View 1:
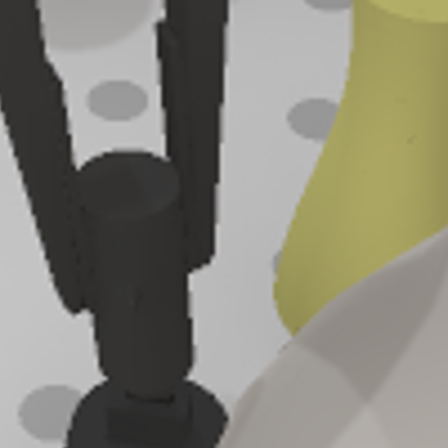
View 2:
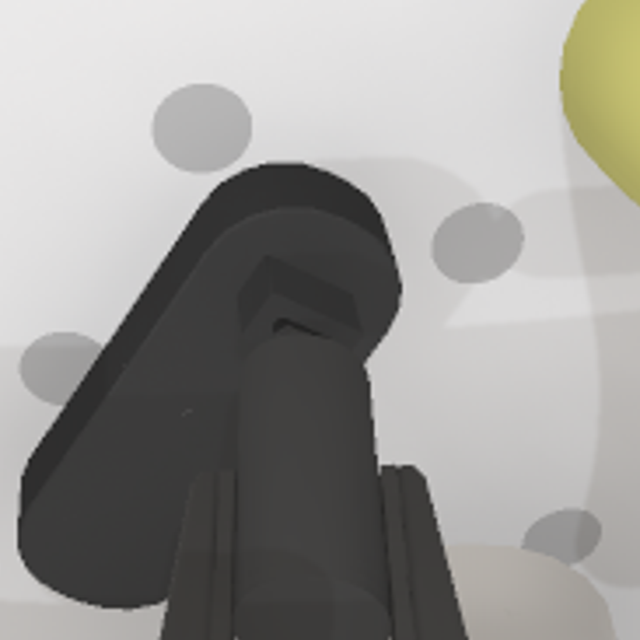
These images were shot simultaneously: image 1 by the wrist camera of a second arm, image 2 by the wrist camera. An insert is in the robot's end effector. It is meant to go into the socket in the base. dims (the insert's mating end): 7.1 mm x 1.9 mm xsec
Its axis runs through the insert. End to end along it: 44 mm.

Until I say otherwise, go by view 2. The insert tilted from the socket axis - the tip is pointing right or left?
Right
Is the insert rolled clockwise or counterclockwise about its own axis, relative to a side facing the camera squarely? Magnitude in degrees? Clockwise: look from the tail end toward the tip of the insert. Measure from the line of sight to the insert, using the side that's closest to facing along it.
30° clockwise
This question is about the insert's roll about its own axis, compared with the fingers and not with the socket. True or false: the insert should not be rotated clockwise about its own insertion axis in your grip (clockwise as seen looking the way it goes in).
True
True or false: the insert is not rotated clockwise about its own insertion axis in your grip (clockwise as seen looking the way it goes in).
False
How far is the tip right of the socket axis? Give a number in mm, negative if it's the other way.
0
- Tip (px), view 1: (150, 394)
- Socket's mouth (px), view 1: (149, 395)
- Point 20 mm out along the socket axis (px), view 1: (151, 304)
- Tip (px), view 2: (304, 338)
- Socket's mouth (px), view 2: (302, 335)
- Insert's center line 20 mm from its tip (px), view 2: (307, 452)
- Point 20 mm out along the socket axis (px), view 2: (325, 448)
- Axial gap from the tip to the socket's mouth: 0 mm
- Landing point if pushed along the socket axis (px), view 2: (303, 336)
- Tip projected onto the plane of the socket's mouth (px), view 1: (150, 396)
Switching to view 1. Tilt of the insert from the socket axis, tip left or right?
Right
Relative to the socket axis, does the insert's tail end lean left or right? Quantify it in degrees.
5° left
